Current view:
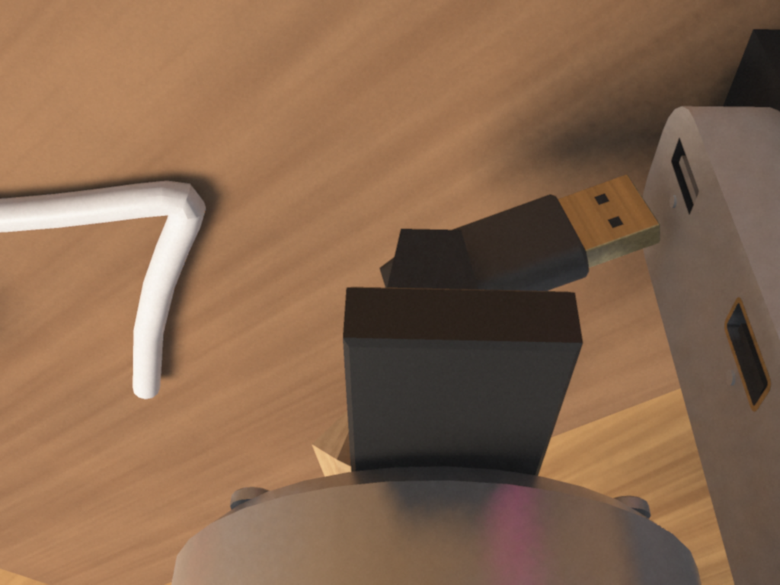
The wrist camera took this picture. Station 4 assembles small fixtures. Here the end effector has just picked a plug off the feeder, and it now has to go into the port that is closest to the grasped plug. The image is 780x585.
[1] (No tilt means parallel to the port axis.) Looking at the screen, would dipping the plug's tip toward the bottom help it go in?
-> Yes
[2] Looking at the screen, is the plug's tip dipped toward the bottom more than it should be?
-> No
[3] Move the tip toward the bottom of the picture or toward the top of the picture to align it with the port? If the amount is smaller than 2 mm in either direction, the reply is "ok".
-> up
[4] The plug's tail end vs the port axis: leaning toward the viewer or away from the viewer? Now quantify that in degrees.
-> 0°
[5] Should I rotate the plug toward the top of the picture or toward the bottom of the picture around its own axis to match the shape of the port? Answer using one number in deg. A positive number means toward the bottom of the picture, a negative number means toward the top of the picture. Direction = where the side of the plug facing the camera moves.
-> -2
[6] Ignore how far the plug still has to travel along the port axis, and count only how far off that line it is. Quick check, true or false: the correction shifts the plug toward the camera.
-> True
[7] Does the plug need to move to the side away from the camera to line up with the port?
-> No
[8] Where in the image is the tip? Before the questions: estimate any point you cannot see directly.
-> (643, 207)
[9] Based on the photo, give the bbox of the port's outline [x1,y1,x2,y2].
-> [670, 136, 699, 216]
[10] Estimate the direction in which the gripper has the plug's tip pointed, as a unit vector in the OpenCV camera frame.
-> [0.94, -0.34, -0.05]
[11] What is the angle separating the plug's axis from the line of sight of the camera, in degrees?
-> 74
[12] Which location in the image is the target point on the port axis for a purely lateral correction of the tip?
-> (659, 175)
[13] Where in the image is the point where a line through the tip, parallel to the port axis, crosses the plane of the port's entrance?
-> (666, 207)
